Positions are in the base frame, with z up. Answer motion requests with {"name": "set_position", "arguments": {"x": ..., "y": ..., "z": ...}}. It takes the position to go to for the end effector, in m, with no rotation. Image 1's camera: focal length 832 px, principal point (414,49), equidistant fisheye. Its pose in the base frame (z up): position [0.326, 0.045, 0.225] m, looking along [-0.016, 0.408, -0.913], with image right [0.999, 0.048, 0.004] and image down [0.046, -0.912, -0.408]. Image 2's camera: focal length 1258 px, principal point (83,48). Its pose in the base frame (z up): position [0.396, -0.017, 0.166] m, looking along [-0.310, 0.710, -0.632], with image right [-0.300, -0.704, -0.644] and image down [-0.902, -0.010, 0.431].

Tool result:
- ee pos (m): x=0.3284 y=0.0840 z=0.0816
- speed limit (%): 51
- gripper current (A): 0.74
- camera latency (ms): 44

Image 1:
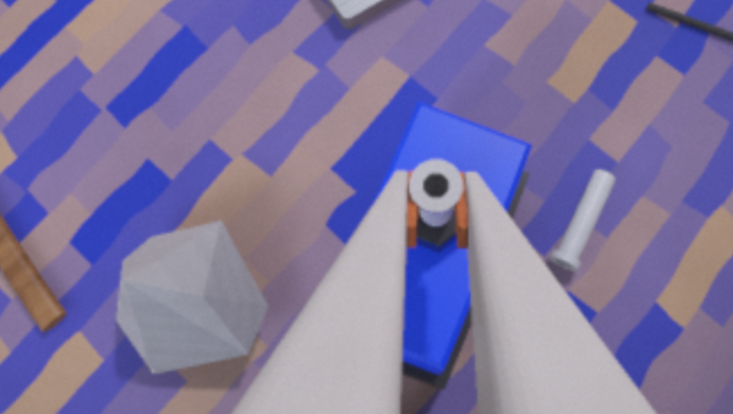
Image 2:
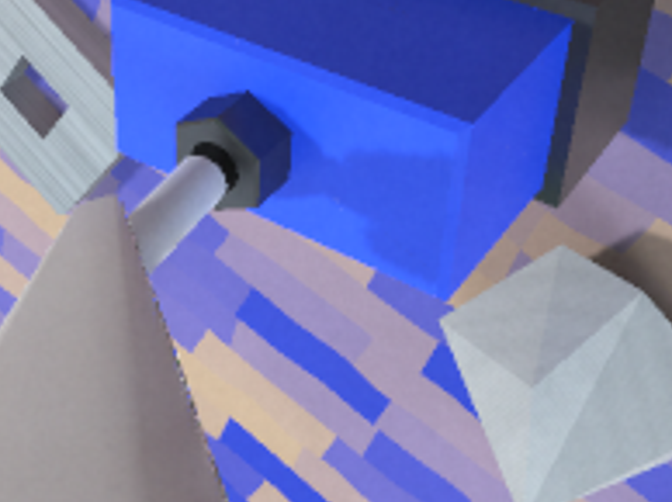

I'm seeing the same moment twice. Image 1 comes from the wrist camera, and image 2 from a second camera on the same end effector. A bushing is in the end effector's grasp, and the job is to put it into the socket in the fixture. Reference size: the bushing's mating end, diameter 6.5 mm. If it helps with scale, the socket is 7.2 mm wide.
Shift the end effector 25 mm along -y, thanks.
{"name": "set_position", "arguments": {"x": 0.3284, "y": 0.0590, "z": 0.0816}}
